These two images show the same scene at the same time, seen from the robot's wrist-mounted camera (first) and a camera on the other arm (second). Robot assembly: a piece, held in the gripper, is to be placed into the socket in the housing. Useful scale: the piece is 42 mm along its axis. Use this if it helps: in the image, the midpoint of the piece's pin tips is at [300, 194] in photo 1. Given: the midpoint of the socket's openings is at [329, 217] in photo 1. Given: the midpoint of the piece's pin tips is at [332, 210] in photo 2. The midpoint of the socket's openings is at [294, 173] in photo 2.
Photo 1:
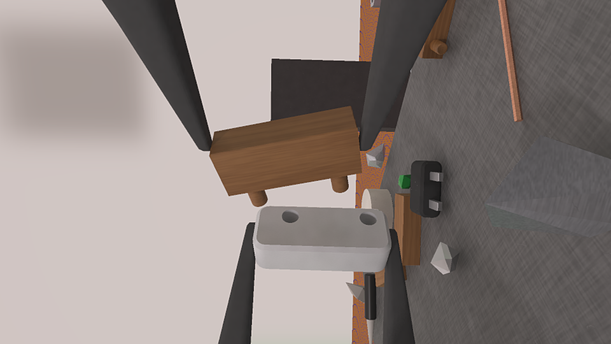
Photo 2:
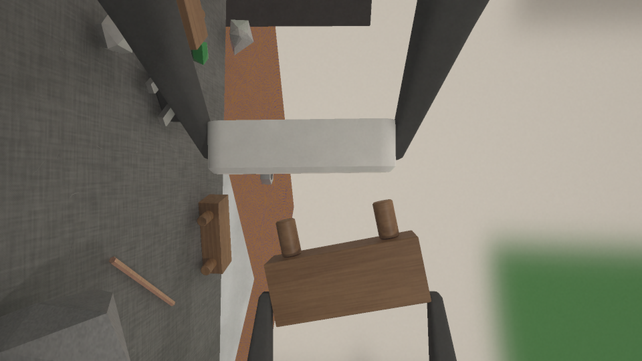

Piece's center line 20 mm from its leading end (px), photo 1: [292, 166]
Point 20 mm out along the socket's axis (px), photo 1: [331, 191]
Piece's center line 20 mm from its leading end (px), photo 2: [342, 256]
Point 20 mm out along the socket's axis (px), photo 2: [295, 220]
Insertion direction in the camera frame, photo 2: [-0.01, -1.00, 0.00]
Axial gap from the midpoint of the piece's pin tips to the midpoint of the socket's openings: 15.9 mm
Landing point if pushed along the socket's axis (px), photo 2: [332, 173]
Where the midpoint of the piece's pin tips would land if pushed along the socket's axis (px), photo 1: [300, 214]

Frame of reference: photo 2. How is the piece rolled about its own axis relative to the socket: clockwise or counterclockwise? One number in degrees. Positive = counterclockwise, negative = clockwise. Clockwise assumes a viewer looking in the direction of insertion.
5

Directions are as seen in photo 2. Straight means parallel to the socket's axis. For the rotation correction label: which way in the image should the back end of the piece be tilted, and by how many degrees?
Left, 11°

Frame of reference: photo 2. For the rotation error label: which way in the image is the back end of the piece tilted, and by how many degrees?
Right, 11°

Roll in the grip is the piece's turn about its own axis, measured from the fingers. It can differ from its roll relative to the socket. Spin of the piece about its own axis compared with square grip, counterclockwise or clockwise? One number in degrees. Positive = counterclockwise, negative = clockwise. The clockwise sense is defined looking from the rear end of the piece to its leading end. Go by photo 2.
3

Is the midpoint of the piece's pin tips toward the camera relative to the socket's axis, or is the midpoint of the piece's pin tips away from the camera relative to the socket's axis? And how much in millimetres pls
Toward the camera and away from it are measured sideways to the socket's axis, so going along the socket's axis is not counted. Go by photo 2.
Away, 0.8 mm

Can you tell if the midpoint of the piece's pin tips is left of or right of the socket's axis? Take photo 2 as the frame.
Right

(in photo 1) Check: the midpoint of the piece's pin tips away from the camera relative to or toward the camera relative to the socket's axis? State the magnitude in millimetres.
Away, 1.0 mm

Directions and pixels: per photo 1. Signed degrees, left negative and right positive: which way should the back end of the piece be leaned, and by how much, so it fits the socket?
+11°
